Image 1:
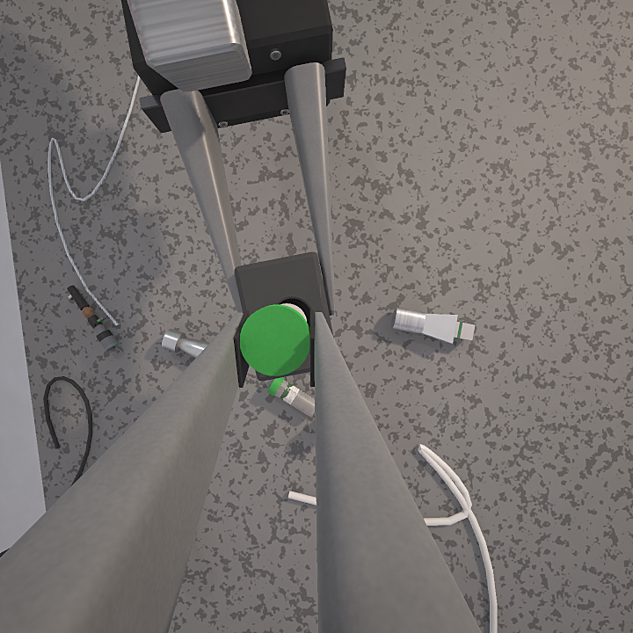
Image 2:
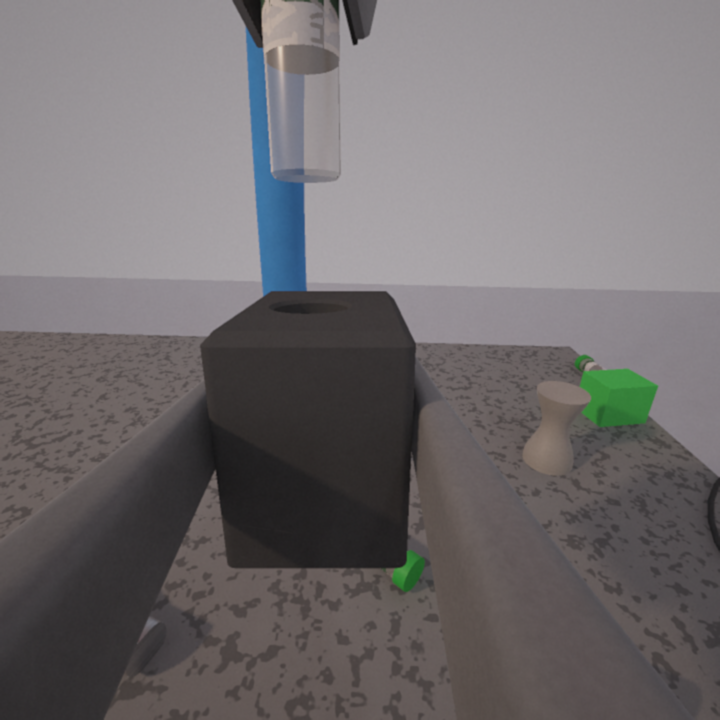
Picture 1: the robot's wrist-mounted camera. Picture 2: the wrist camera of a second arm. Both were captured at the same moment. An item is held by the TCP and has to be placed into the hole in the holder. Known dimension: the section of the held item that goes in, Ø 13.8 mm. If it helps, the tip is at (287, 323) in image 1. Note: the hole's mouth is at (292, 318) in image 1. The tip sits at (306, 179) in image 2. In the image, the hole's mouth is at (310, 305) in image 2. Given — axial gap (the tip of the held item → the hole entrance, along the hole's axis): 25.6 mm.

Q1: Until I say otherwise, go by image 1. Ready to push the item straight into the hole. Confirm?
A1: Yes. It's lined up and straight, so guide it straight in.

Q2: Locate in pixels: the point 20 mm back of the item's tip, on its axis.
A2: (282, 330)

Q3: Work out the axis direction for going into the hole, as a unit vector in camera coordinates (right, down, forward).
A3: [-0.01, -0.08, 1.00]

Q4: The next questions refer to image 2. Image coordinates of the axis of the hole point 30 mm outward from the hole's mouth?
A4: (305, 155)

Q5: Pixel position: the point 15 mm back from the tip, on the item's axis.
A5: (303, 93)

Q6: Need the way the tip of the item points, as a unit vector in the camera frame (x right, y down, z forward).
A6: [0.00, 0.95, 0.30]

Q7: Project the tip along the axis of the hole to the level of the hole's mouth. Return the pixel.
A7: (311, 306)

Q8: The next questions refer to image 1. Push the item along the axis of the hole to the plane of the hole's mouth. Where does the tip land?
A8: (291, 317)

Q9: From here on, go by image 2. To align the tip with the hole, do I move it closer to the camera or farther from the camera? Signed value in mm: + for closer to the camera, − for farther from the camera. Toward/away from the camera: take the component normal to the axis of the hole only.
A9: -1
